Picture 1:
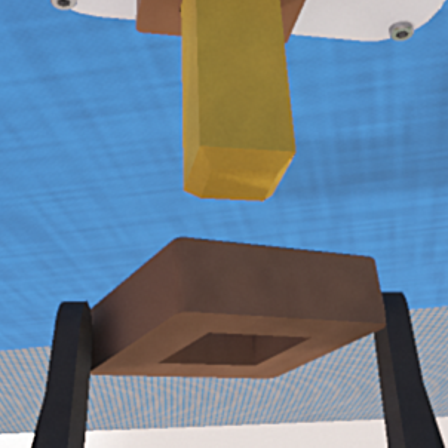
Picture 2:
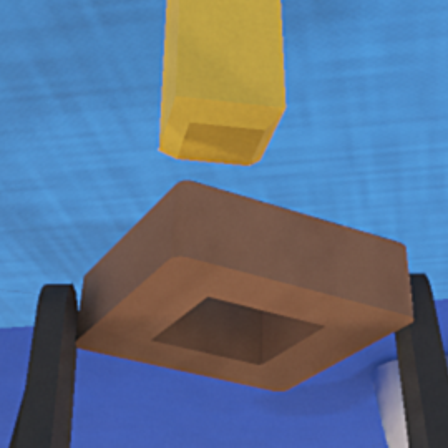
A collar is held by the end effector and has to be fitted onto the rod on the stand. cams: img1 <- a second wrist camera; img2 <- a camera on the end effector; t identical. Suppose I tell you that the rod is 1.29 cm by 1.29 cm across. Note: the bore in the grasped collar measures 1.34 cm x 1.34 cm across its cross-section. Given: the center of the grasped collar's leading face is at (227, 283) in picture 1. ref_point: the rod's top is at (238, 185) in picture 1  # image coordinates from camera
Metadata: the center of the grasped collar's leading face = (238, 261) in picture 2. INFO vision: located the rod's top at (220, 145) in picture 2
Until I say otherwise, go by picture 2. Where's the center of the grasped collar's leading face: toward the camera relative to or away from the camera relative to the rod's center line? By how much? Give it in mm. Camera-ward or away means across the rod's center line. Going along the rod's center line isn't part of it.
Away, 1.1 mm
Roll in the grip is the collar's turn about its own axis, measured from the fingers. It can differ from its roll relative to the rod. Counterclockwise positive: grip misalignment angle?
-29°
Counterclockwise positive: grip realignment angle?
+29°
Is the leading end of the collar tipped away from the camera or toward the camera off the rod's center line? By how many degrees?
Away, 3°
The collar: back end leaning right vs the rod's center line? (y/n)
No
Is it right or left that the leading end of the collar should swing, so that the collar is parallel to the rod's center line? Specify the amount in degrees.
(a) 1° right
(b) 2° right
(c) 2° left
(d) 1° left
c
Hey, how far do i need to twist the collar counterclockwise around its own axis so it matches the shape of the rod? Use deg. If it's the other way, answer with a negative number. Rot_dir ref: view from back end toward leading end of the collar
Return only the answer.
16
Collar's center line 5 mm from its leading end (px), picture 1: (231, 325)
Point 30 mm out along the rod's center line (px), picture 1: (252, 430)
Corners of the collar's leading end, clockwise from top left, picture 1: (86, 309), (175, 234), (379, 256), (266, 319)
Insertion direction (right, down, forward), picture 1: [-0.05, -0.79, 0.61]
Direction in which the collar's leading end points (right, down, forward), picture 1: [-0.09, -0.81, 0.57]
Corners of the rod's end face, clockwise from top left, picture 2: (189, 122), (265, 130), (248, 166), (176, 159)
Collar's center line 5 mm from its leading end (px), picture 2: (237, 306)
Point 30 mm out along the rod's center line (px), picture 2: (218, 421)
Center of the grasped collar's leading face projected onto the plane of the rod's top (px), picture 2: (237, 149)
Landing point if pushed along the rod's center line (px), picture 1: (223, 182)
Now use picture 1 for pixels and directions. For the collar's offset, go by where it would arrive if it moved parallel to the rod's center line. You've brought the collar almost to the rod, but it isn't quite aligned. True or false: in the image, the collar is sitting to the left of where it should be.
True
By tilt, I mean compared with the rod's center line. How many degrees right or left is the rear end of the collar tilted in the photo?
2° right.
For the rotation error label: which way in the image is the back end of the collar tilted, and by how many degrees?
Right, 2°
